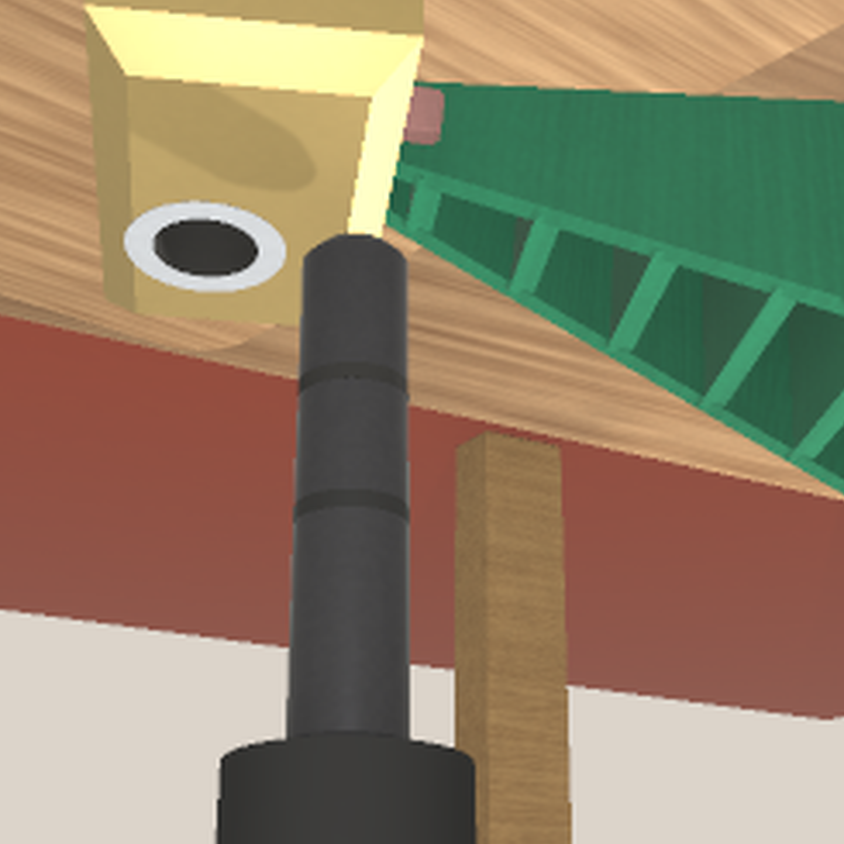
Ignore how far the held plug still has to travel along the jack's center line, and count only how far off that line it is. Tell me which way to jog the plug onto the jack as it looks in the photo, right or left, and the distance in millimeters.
Left, 9.3 millimeters

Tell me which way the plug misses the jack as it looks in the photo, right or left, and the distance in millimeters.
Right, 9.3 millimeters

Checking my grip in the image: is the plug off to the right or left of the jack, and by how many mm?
Right, 9.3 mm

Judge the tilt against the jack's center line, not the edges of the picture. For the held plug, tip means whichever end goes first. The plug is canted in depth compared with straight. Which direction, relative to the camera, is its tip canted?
Toward the camera

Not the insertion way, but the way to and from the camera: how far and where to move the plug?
5.1 mm farther from the camera

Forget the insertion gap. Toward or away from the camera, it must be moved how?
Away from the camera
